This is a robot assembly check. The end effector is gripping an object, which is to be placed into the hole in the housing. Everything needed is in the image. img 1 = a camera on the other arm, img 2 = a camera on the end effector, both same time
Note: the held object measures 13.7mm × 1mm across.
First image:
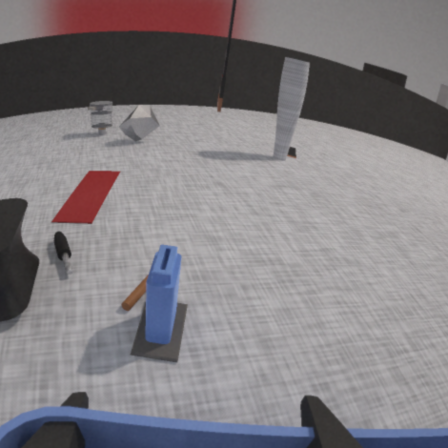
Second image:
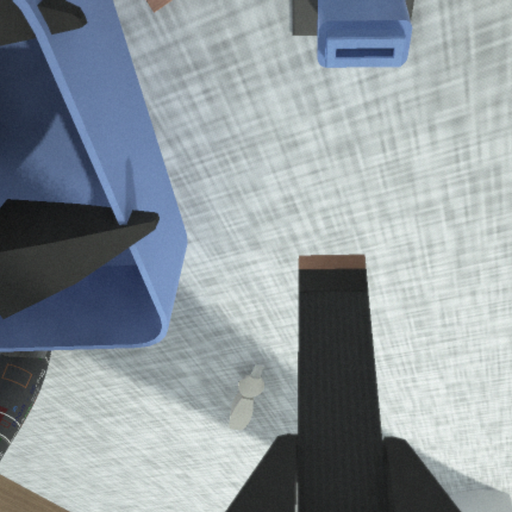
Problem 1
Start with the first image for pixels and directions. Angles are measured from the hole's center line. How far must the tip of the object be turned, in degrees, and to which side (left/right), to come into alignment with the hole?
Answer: 2.6 degrees, right

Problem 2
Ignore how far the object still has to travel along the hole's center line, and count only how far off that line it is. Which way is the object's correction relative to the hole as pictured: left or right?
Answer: Left

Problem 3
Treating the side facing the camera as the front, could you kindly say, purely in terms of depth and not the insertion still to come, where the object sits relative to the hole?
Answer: In front of it

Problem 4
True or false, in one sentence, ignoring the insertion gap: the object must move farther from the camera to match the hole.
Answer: True, it must move farther from the camera.

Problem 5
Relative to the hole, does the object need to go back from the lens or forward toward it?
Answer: Back from the lens, 9.5 mm.
